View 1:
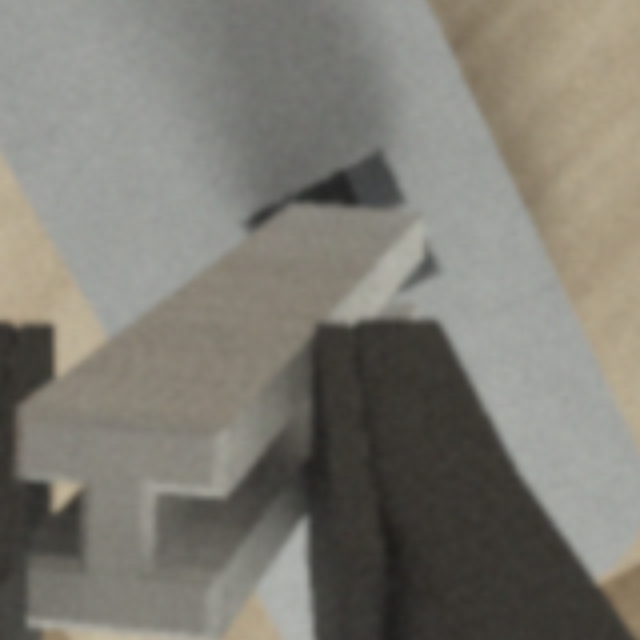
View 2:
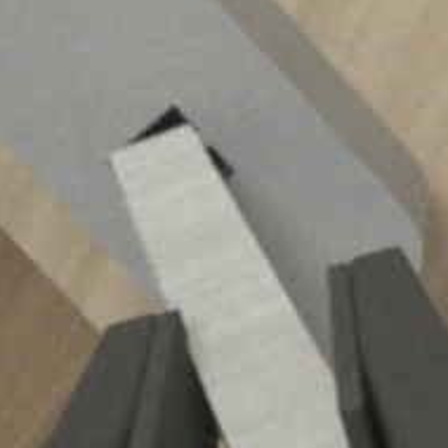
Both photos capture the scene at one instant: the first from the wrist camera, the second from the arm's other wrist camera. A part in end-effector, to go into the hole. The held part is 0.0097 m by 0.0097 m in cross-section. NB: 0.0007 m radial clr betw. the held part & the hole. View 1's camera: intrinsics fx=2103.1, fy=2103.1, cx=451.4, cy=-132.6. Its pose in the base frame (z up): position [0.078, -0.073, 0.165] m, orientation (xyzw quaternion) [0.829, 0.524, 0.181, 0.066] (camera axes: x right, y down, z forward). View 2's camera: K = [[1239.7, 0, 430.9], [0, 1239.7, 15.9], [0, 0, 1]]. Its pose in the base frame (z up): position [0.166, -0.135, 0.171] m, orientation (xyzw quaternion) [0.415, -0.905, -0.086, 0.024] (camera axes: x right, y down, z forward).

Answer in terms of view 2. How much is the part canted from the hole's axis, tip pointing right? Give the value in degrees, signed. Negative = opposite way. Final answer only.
-25.2

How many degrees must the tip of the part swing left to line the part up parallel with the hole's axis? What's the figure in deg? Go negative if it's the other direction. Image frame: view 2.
-25.2
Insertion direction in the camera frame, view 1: [-0.23, -0.30, 0.93]
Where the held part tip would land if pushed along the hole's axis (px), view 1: (349, 254)
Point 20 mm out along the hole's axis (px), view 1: (400, 390)
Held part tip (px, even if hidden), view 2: (160, 171)

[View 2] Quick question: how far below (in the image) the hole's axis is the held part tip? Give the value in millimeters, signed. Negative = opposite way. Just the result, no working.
-0.6
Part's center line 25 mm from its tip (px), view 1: (282, 352)
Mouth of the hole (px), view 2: (171, 168)

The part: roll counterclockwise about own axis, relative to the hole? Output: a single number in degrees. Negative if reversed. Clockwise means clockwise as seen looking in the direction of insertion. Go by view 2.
-27.0

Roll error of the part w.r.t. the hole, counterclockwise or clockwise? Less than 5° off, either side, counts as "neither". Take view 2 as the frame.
Clockwise
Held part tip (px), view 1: (356, 274)
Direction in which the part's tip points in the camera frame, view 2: [-0.40, -0.34, 0.85]
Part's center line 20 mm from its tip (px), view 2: (201, 257)
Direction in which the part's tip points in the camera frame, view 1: [0.14, 0.00, 0.99]
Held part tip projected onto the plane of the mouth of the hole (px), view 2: (166, 163)

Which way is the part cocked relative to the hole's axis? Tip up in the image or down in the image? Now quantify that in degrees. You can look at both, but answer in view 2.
10.8° up
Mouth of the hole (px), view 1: (343, 246)
